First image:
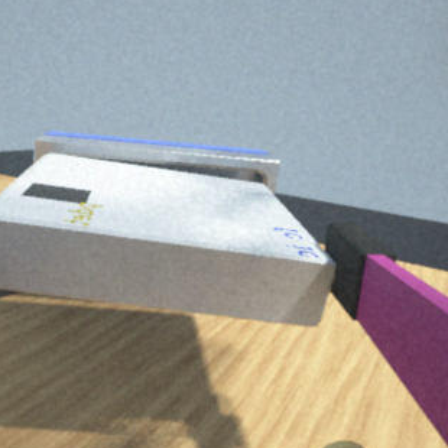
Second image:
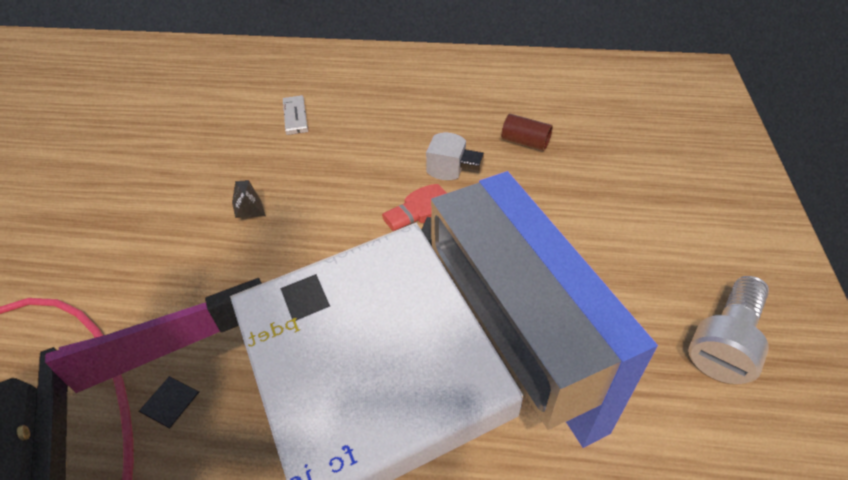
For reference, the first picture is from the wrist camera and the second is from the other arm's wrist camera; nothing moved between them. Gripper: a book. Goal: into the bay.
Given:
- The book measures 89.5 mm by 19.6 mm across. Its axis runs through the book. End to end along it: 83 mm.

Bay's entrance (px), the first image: [154, 189]
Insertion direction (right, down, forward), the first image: [-0.01, -0.32, 0.95]
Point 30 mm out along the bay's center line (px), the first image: [154, 204]
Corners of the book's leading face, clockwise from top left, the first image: [46, 154], [265, 186], [256, 227], [43, 197]
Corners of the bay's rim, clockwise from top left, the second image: [435, 214], [549, 383], [541, 412], [436, 247]

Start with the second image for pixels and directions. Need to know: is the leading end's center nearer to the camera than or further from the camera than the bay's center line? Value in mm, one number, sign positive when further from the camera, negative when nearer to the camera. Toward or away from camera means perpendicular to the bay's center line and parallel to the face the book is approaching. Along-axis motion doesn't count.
-1

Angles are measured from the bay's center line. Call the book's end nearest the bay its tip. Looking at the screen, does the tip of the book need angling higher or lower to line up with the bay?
Lower

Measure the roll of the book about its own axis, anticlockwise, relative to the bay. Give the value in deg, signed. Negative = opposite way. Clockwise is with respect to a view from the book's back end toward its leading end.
-3

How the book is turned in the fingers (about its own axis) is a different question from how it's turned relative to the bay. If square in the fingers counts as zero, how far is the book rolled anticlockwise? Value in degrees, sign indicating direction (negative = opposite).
-8
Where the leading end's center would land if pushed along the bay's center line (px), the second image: [484, 303]
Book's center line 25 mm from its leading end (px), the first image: [154, 209]
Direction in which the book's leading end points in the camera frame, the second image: [0.90, -0.37, 0.23]
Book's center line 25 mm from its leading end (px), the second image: [408, 336]
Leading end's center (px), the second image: [464, 311]
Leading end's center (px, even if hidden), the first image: [154, 192]
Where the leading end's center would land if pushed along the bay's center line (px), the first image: [154, 188]
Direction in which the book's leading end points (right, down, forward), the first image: [-0.01, -0.38, 0.93]
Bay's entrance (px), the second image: [484, 304]

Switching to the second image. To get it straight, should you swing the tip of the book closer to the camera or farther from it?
farther

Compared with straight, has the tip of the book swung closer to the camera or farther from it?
closer
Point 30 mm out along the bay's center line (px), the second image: [417, 331]
